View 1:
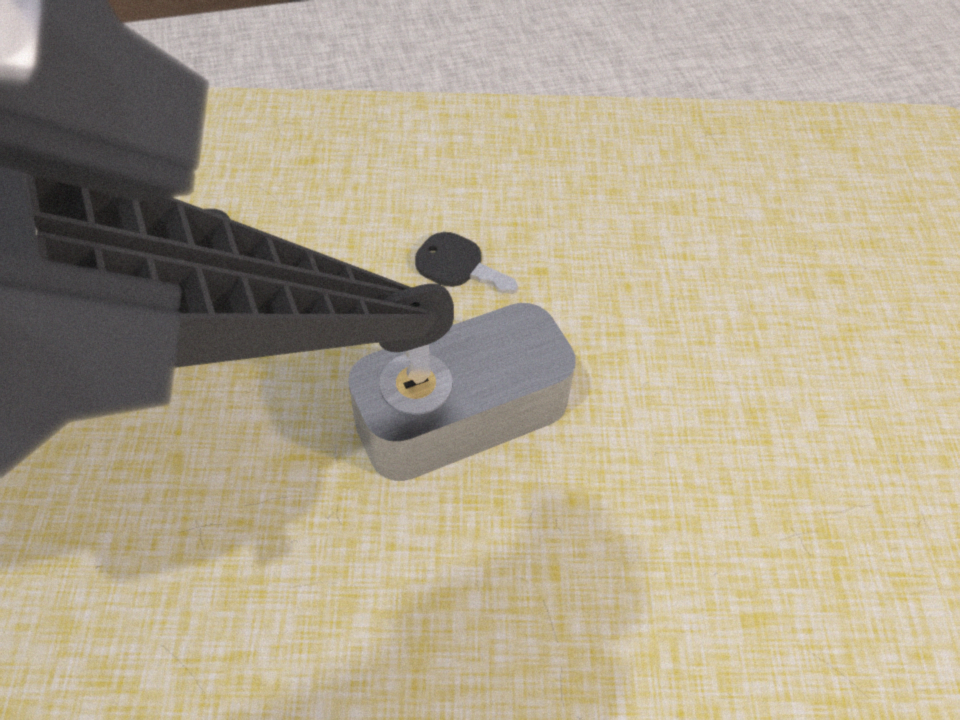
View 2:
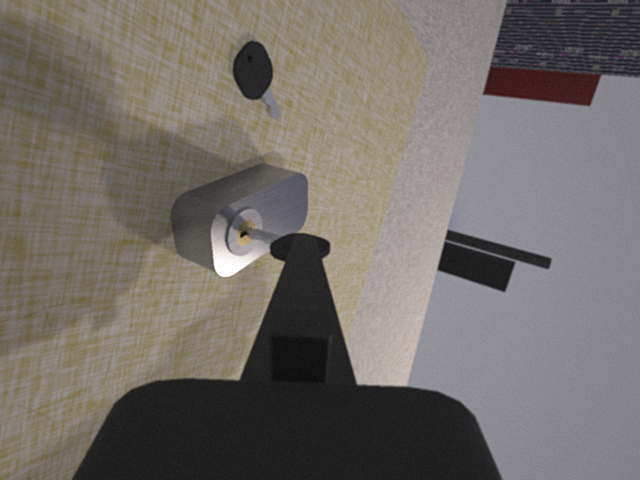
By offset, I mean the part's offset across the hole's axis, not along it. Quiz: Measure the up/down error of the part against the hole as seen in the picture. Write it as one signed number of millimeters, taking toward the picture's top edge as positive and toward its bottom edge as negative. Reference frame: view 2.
+1 mm

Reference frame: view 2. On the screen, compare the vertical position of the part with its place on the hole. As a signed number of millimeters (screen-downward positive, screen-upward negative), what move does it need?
+1 mm

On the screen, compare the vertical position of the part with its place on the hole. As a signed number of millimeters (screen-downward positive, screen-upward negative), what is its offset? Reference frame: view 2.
-1 mm

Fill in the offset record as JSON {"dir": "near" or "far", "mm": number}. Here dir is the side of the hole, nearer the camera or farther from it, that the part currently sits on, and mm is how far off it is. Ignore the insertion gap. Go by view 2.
{"dir": "far", "mm": 1}

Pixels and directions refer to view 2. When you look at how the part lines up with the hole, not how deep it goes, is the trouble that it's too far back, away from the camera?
Yes

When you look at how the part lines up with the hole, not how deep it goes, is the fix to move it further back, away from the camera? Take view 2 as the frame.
No

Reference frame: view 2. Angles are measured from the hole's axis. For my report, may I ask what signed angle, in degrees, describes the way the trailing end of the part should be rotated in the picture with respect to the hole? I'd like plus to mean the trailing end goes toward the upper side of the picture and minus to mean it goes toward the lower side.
-2.5°

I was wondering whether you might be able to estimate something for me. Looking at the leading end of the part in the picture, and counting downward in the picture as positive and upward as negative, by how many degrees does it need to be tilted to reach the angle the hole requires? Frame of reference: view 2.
-2.5°

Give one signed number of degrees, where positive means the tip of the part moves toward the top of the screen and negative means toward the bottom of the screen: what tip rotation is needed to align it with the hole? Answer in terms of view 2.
2.5

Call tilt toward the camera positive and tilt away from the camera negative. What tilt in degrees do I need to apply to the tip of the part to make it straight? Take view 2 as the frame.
+1.6°
